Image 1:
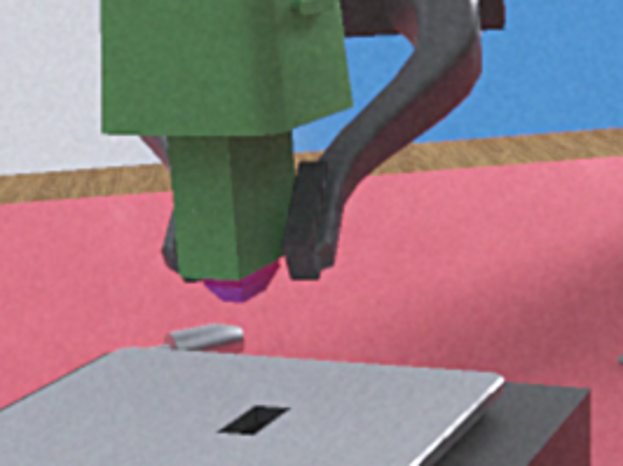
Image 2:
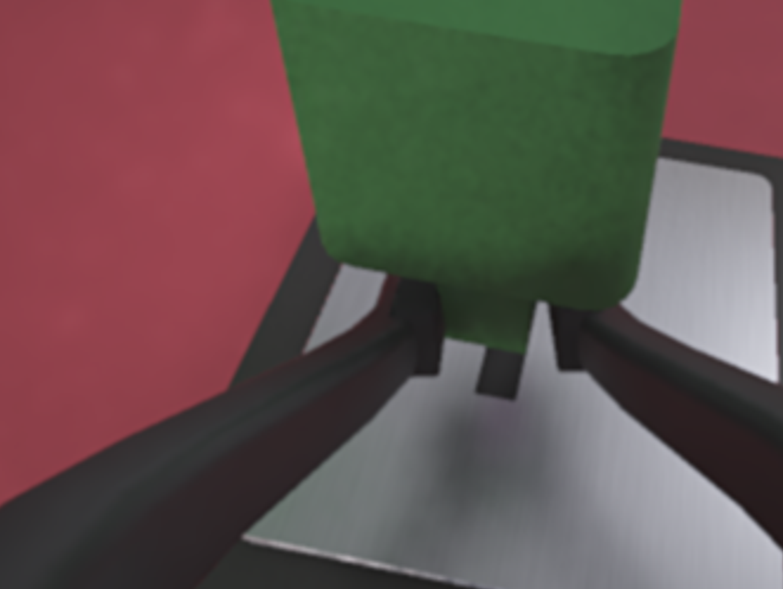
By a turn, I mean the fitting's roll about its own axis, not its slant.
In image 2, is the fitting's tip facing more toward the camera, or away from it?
away
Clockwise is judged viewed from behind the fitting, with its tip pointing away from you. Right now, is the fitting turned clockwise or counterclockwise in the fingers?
clockwise
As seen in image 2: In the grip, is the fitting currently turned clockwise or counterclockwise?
clockwise
